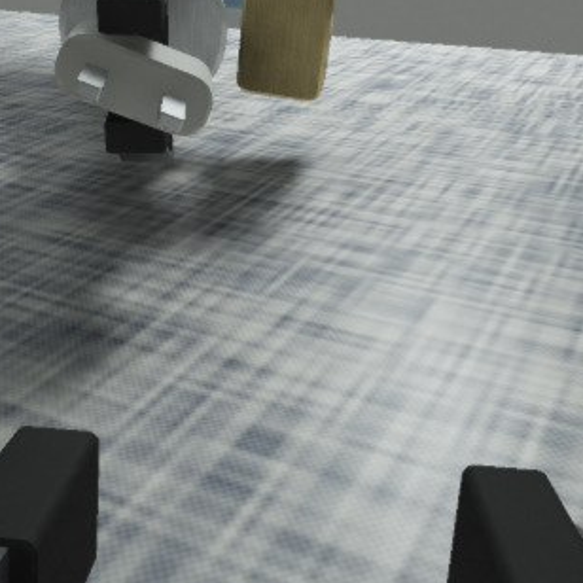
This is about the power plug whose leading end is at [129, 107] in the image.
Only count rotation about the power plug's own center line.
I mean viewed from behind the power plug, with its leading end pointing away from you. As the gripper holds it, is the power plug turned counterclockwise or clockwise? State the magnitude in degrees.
21.5° counterclockwise
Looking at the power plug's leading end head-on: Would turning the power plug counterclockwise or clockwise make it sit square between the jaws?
counterclockwise
